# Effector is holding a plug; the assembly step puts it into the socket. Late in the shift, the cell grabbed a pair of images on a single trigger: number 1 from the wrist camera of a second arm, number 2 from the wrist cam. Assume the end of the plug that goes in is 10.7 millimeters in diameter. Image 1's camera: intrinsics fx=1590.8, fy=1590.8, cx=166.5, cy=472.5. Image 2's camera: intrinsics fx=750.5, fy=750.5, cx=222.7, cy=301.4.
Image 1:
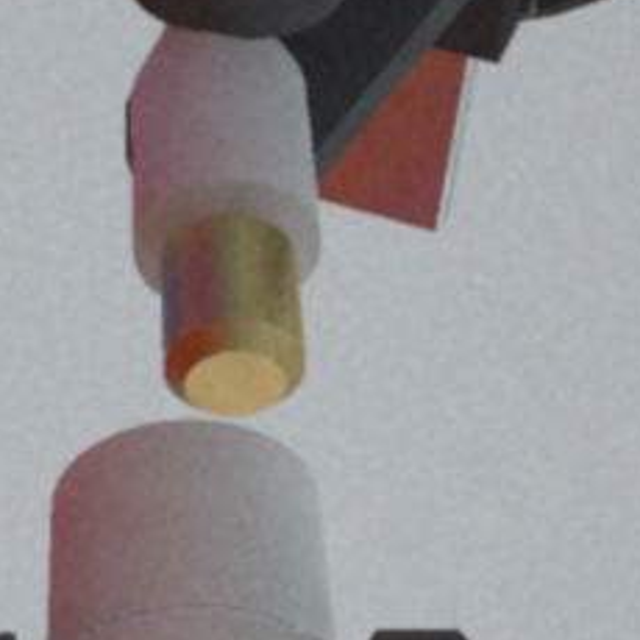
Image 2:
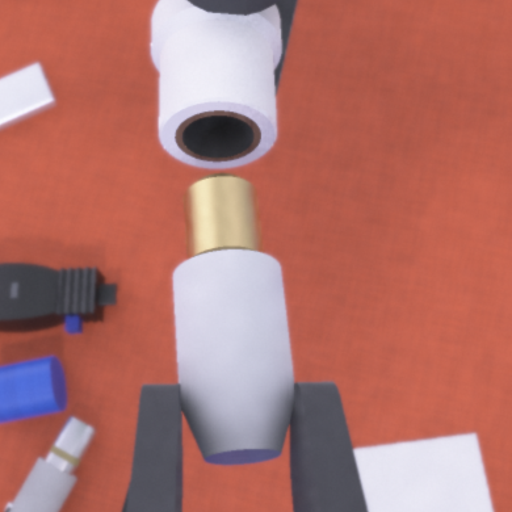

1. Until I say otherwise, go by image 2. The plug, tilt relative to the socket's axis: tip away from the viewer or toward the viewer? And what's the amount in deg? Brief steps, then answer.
If it were straight, the plug would be seen about 58° from end-on
It's seen about 59° from end-on
Its back end leans 59 - 58 = 1° away from the viewer, so its tip points toward the viewer
Answer: Toward, 1°

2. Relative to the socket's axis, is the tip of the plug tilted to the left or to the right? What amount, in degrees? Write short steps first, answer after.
Tip at (219, 187)
30 mm back along its center line: (236, 385)
If it were straight, that would be at (223, 386)
The difference has a component of 13.1 px to the right
At about 7.71 px/mm, that's 13.1 / 7.71 = 1.7 mm
Its back end leans asin(1.7 / 30) = 3° that way, so its tip points to the left
Answer: Left, 3°

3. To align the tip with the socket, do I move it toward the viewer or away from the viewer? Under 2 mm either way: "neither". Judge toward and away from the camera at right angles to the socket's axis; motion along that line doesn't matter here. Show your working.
Image 2: tip at (219, 187), socket at (218, 137)
Image 1: tip at (235, 385), socket at (185, 505)
Let g be the gap along the axis, d the offset away from image 2's camera, and s the offset to the right in image 2
s ≈ 0.0 mm
In image 2 it looks 7.0 mm out along the axis: 0.82 g + 0.58 d = 7.0
In image 1 it looks 4.0 mm across the axis (right is positive): -1.0 d + 0.07 s = 4.0
Solving: g = 11.4 mm, d = -4.0 mm
Answer: Away

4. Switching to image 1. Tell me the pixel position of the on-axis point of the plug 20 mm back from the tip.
(224, 197)

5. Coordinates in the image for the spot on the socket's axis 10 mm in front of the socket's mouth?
(181, 399)

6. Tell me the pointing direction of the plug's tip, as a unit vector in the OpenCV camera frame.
[0.02, 0.80, -0.61]

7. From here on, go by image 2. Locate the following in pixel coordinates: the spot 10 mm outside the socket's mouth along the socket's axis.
(219, 192)

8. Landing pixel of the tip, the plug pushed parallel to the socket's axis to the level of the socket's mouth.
(218, 121)

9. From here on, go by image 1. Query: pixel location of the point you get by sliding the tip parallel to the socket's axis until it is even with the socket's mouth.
(244, 505)
